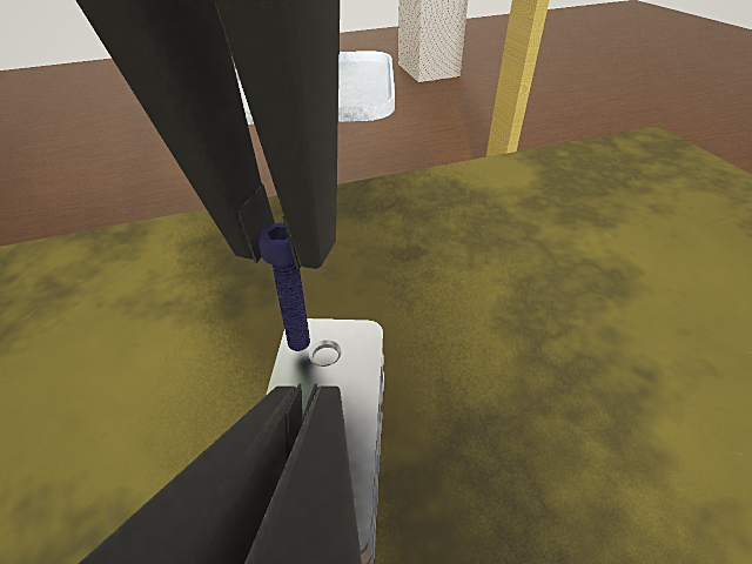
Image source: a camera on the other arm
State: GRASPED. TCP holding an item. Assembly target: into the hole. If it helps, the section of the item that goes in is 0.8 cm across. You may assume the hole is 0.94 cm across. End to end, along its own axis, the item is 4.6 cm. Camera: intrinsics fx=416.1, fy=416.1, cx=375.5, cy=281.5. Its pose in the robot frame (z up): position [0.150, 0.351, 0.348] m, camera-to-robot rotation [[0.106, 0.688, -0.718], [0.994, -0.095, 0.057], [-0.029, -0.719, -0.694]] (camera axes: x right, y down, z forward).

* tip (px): (299, 343)
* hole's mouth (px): (325, 352)
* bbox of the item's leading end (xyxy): [288, 334, 310, 351]
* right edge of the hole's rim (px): (337, 349)
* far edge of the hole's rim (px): (322, 342)
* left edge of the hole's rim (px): (312, 356)
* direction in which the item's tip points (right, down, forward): [-0.01, 0.76, 0.65]
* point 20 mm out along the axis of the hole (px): (318, 315)
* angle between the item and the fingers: 5.1°
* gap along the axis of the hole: 0.0054 m
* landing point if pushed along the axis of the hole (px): (301, 352)

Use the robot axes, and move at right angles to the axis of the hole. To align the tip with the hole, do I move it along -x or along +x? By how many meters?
0.0013 m +x

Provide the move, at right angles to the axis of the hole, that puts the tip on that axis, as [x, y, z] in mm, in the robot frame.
[1.3, 8.5, 0.0]

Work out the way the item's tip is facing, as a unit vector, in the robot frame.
[0.05, -0.04, -1.00]

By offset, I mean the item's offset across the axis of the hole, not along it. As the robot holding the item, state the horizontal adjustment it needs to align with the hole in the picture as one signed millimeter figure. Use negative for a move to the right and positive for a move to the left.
-8.1 mm

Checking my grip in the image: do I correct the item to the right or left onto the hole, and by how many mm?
Right, 8.1 mm

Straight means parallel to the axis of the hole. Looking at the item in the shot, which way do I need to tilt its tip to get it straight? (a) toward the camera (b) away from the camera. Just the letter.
b

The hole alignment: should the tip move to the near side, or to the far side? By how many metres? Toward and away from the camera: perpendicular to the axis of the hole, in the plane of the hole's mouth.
0.0028 m to the near side

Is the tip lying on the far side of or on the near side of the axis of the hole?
far side
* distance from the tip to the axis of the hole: 0.0086 m
